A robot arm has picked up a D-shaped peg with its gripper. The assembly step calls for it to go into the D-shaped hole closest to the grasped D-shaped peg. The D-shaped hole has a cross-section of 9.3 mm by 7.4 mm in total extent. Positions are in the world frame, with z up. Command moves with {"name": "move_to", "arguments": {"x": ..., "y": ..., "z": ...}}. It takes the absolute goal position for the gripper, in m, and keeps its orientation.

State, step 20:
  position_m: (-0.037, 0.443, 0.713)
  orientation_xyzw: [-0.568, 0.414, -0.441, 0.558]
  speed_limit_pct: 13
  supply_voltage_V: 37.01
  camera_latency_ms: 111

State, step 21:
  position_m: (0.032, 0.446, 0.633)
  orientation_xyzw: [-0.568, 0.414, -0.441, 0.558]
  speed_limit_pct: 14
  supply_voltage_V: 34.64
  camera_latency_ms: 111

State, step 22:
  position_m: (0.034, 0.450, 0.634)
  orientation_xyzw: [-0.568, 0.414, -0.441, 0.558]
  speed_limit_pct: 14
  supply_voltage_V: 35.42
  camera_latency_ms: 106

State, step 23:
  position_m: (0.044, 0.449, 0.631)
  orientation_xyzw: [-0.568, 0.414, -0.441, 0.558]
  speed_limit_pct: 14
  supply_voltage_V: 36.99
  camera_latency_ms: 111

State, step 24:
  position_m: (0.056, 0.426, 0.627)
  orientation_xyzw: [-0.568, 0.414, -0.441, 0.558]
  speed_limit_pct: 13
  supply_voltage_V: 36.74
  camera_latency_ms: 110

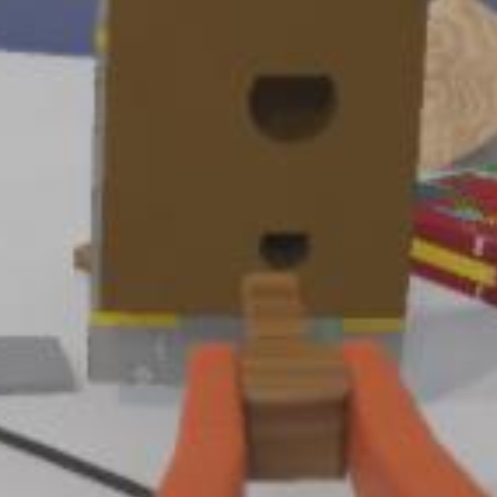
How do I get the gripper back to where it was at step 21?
{"name": "move_to", "arguments": {"x": 0.032, "y": 0.446, "z": 0.633}}
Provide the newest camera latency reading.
110 ms
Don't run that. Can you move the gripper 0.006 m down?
{"name": "move_to", "arguments": {"x": 0.056, "y": 0.426, "z": 0.621}}
